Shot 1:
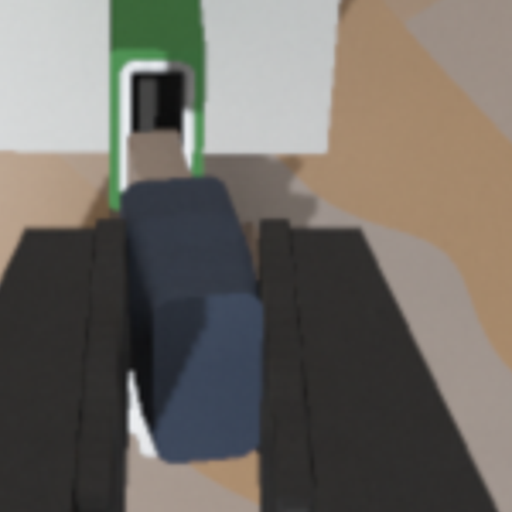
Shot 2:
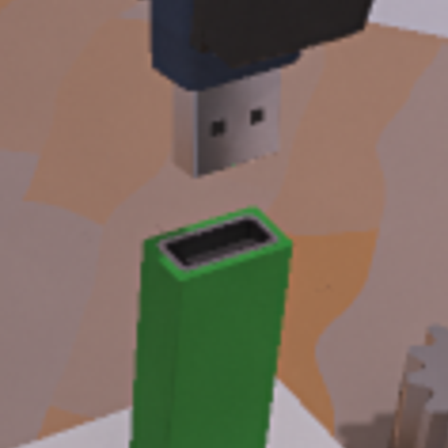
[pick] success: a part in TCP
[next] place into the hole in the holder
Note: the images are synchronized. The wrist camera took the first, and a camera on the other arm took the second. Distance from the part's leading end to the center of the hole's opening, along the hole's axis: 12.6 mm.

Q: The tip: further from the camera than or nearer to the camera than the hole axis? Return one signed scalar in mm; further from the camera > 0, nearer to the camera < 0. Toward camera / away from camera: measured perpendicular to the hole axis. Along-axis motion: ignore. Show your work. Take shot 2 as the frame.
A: Shot 2: tip at (226, 158), hole at (218, 242)
Shot 1: tip at (152, 193), hole at (156, 132)
Let g be the gap along the axis, d the offset away from shot 2's camera, and s the offset to the right in shot 2
s ≈ 0.0 mm
In shot 2 it looks 9.7 mm out along the axis: 0.8 g + 0.59 d = 9.7
In shot 1 it looks -0.6 mm across the axis (right is positive): 0.78 d - 0.63 s = -0.6
Solving: g = 12.7 mm, d = -0.8 mm
Answer: -0.8

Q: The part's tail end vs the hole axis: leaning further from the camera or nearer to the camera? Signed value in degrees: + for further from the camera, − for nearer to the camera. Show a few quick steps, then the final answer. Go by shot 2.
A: Tip at (226, 158)
10 mm back along its center line: (227, 80)
If it were straight, that would be at (234, 84)
The difference has a component of 4.1 px further from the camera
At about 4.63 px/mm, that's 4.1 / 4.63 = 0.9 mm
Its tail end leans asin(0.9 / 10) = 5° that way, so its tip points nearer to the camera
Answer: +5
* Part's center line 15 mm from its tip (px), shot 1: (178, 281)
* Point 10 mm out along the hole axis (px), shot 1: (159, 184)
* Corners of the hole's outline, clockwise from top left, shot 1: (129, 69), (186, 69), (182, 192), (128, 192)
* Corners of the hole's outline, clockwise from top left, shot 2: (162, 244), (250, 217), (274, 239), (184, 268)
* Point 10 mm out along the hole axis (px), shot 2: (225, 173)
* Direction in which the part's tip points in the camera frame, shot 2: [0.00, 0.81, 0.58]
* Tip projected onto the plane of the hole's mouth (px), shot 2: (218, 245)
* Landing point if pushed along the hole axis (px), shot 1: (150, 127)
